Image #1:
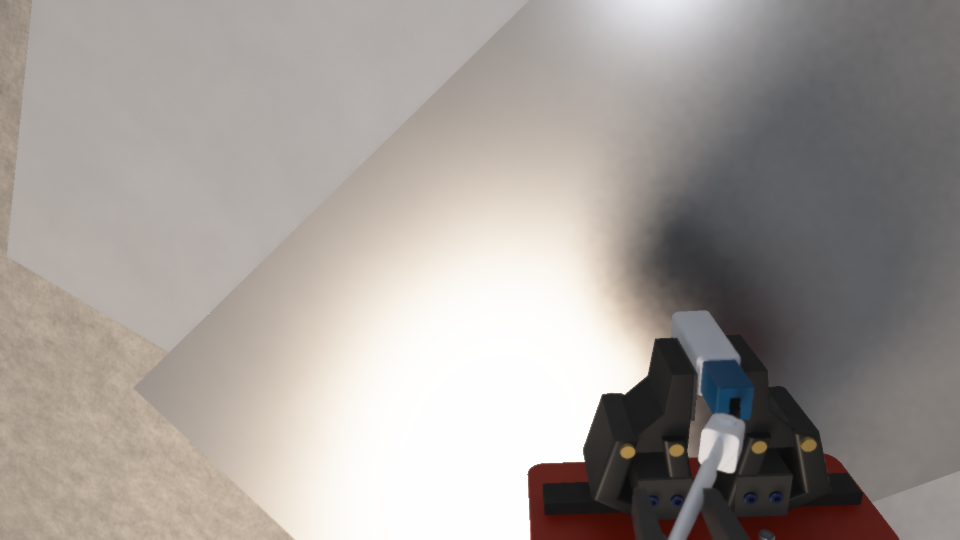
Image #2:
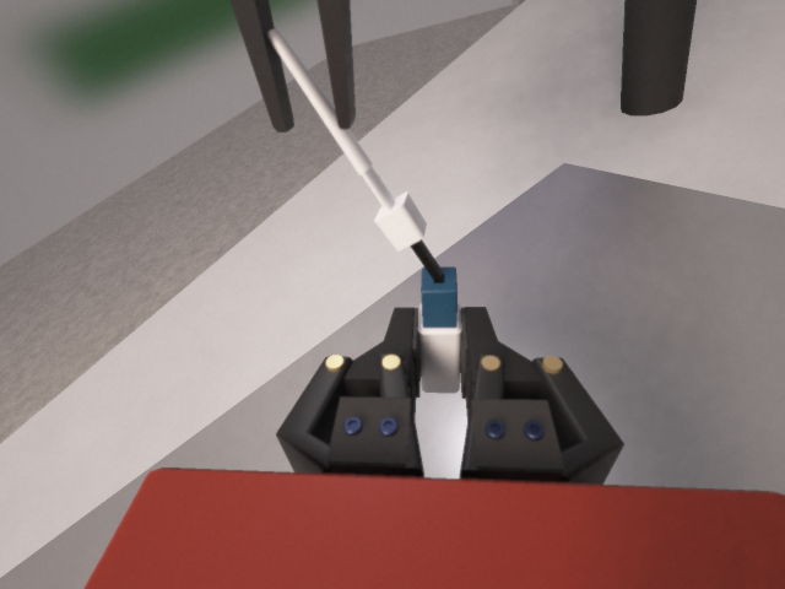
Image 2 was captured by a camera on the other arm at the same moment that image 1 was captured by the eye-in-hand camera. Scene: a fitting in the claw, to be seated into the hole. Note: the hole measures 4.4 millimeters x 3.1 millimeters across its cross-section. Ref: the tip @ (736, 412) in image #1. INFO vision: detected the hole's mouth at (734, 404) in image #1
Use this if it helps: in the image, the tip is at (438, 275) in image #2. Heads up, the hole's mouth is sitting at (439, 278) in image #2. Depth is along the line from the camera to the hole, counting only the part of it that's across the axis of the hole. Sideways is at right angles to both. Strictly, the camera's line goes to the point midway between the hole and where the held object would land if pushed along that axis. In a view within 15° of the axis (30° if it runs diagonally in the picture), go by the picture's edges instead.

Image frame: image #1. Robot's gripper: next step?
Swing the fitting's tail end 21° right and 23° to the far side, pivoting on its tip. Turn it 2° counterclockwise, as seen from its tail end. Move the fitting 1 mm right and 1 mm to the near side. Then guide it straight in.
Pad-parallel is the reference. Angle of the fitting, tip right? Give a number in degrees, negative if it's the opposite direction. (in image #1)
30
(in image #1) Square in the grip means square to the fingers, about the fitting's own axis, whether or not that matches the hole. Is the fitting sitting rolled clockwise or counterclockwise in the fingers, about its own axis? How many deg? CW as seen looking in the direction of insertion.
2° clockwise
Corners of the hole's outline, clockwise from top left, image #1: (730, 397), (741, 397), (739, 410), (728, 410)
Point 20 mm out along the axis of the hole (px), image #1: (762, 450)
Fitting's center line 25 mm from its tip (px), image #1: (716, 453)
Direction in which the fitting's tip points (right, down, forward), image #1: [0.52, -0.22, 0.82]
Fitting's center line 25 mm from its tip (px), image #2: (387, 200)
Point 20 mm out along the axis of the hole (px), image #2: (438, 215)
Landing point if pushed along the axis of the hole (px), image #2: (438, 281)
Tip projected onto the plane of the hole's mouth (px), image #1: (733, 408)
